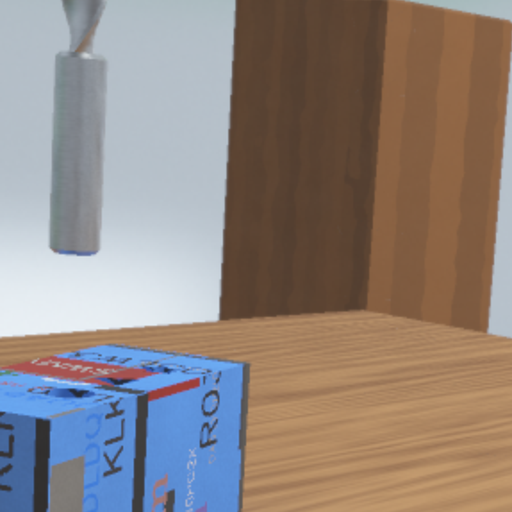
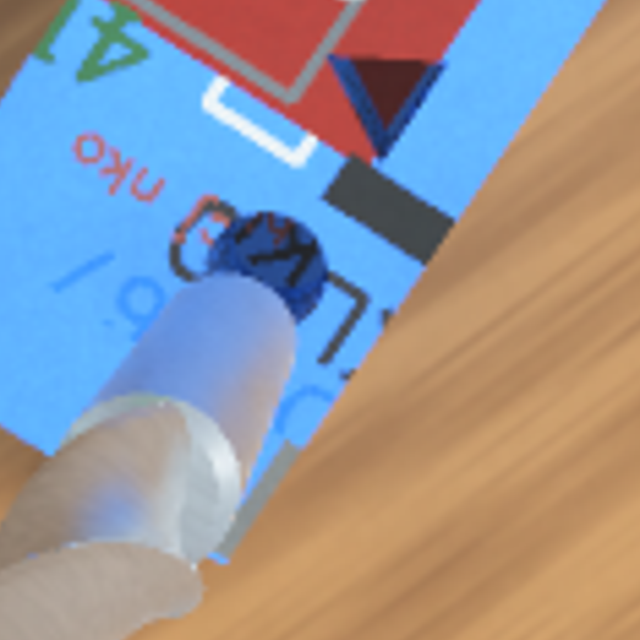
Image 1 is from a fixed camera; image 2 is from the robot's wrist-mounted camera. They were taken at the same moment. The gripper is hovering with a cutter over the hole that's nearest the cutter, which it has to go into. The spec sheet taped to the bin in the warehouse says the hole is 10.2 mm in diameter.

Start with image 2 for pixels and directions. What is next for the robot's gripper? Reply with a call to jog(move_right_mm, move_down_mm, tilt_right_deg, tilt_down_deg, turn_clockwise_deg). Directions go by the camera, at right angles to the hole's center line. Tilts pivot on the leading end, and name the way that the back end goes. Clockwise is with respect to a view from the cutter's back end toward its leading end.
jog(0.0, -0.1, 0, 0, 0)
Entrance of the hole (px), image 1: (69, 393)
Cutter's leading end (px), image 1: (74, 253)
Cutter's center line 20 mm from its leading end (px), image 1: (78, 151)
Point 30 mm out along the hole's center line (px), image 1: (74, 244)
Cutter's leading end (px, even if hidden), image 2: (227, 340)
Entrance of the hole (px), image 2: (266, 272)
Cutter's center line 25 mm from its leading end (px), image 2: (179, 425)
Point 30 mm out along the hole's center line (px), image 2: (225, 344)
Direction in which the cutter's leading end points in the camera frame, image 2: [-0.02, -0.09, 1.00]
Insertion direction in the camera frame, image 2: [-0.02, -0.09, 1.00]
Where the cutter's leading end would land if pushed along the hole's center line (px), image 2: (266, 272)
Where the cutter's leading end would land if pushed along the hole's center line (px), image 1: (69, 393)
